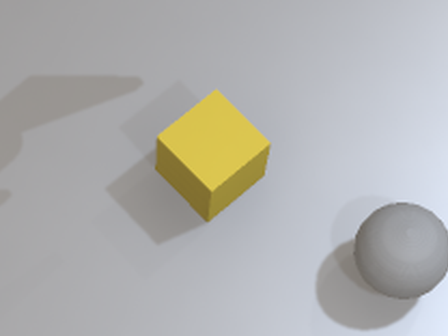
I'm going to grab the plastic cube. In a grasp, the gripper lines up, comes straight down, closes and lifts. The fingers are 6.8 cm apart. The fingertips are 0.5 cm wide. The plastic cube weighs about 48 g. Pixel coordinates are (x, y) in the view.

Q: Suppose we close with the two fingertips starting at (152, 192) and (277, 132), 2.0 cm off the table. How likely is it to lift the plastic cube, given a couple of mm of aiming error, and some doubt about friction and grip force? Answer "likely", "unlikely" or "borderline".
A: likely
